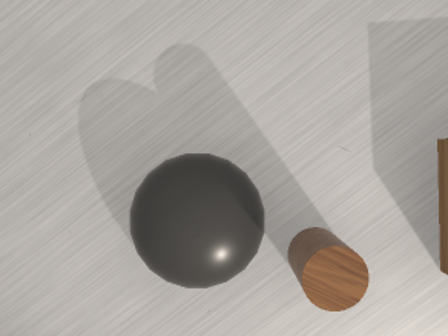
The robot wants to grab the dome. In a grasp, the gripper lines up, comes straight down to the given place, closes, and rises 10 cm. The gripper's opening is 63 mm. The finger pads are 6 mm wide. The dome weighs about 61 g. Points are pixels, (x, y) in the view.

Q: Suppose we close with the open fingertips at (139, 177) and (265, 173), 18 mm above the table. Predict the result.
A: It slips out as the fingers close.
